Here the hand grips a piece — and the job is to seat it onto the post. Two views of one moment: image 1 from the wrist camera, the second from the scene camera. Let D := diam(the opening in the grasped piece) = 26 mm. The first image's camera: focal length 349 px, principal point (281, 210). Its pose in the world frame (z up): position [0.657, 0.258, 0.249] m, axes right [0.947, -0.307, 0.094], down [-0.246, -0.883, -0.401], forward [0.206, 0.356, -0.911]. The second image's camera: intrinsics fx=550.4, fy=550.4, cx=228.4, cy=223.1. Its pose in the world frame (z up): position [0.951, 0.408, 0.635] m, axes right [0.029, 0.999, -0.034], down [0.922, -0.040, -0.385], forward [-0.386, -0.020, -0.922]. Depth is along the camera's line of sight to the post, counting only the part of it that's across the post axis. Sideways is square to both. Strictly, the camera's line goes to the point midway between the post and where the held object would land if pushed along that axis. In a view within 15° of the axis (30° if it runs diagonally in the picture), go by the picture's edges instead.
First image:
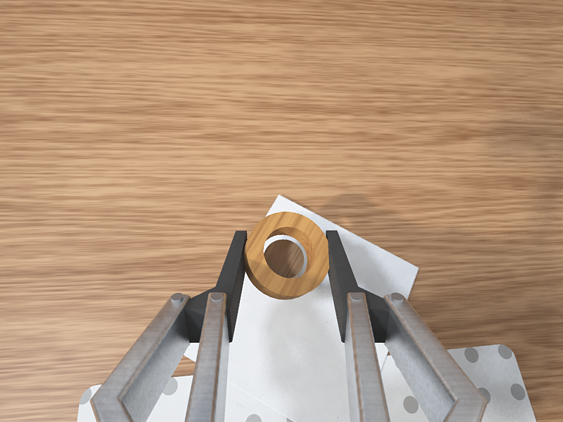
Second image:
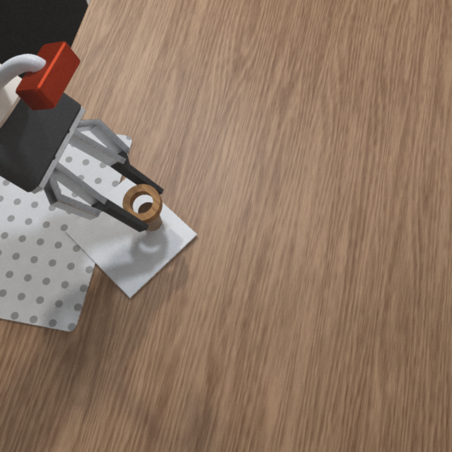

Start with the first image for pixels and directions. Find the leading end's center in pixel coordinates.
(283, 258)

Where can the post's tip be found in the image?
(283, 258)

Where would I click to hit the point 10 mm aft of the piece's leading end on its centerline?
(288, 253)

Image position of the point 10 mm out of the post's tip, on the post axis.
(285, 253)

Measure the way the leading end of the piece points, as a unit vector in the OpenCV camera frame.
[-0.23, 0.37, 0.90]

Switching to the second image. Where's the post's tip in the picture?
(147, 211)

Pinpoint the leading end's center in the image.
(144, 205)

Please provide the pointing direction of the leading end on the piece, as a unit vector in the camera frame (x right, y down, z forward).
[0.09, 0.27, 0.96]

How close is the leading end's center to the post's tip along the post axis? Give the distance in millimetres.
10 mm

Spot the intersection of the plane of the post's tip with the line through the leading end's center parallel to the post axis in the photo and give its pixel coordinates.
(145, 209)

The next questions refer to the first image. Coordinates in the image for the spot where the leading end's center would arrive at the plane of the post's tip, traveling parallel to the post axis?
(281, 263)

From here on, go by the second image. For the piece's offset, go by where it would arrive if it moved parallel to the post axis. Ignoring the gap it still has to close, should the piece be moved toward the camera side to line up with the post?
Yes

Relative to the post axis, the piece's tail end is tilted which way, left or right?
left

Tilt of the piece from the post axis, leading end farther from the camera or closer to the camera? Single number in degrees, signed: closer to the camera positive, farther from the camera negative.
-5

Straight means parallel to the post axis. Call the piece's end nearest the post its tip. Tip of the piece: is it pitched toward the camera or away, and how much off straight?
Away, 5°

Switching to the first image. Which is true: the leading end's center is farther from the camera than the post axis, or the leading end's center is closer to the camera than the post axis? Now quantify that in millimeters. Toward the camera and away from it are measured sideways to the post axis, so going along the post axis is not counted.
3 mm closer

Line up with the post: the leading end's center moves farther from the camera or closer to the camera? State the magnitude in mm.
3 mm farther
